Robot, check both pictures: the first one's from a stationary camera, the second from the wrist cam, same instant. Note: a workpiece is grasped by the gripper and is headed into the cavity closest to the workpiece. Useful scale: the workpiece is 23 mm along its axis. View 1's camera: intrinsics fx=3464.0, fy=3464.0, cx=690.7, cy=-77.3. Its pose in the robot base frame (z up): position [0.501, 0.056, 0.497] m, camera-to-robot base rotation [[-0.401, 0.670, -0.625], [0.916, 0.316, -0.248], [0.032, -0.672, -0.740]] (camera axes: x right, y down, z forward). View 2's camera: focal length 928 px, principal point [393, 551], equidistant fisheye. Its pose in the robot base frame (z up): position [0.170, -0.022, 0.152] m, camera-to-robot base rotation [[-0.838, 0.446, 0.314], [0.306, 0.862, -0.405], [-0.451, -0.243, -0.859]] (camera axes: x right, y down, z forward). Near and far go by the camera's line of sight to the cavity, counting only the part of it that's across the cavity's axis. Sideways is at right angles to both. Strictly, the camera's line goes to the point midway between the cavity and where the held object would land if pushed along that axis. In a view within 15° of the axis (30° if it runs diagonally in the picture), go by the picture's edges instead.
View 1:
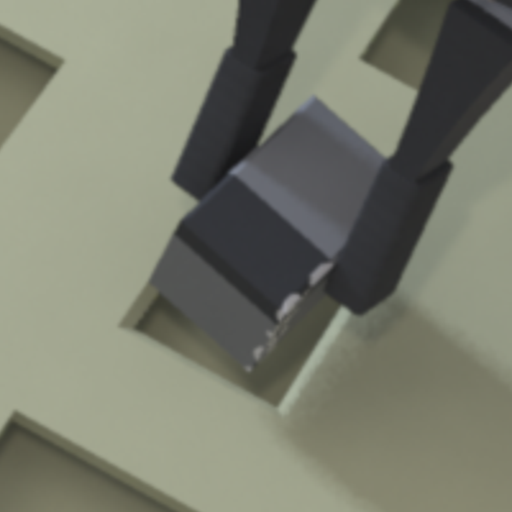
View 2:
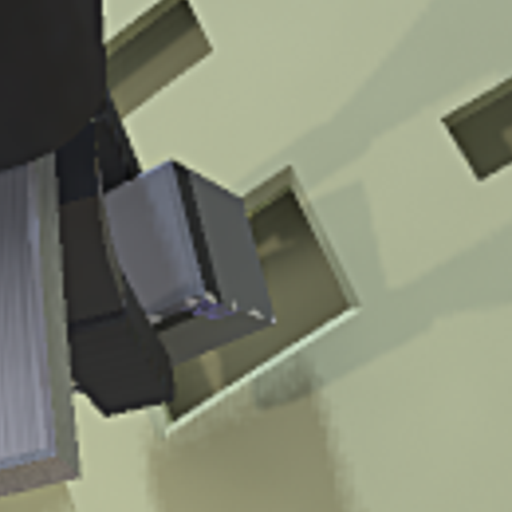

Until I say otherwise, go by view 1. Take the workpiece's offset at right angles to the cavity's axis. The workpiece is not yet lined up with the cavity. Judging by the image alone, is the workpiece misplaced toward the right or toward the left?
Toward the left
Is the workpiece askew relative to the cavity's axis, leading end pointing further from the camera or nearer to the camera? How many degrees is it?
1 deg further
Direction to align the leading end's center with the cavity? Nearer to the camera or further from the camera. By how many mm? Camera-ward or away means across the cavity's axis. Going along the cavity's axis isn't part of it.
3.6 mm further
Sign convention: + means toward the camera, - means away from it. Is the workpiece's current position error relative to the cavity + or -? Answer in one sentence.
The error is +.
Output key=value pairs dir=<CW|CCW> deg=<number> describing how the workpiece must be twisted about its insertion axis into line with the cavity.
dir=CCW deg=11
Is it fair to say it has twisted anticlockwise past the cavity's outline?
No
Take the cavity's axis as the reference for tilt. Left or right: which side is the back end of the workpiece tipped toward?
Right
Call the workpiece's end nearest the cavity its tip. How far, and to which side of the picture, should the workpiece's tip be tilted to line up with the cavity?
6° to the right
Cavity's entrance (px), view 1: [263, 276]
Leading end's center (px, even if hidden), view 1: [262, 264]
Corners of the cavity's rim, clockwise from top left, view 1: [248, 154], [387, 230], [279, 403], [134, 323]
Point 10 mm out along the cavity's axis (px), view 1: [274, 244]
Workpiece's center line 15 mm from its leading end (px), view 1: [287, 221]
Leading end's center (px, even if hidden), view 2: [173, 300]
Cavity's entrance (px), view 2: [222, 301]
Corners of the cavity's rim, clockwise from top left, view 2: [115, 300], [284, 179], [346, 305], [163, 425]
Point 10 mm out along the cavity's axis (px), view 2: [188, 285]
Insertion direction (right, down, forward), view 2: [0.36, 0.02, 0.93]
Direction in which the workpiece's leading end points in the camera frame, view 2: [0.31, -0.07, 0.95]
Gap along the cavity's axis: 9.2 mm
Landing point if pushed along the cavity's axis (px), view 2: [205, 313]
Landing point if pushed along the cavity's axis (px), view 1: [253, 293]
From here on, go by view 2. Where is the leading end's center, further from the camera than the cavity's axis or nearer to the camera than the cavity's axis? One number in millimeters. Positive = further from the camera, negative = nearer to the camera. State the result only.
2.1
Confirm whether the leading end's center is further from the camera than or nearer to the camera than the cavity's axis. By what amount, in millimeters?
2.1 mm further
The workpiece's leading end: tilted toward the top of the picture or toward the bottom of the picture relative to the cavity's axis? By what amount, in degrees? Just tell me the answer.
3 deg up
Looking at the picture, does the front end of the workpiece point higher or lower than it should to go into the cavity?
higher
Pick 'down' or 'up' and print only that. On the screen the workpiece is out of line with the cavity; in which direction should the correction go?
up
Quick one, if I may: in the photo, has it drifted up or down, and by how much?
Down, 3.1 mm
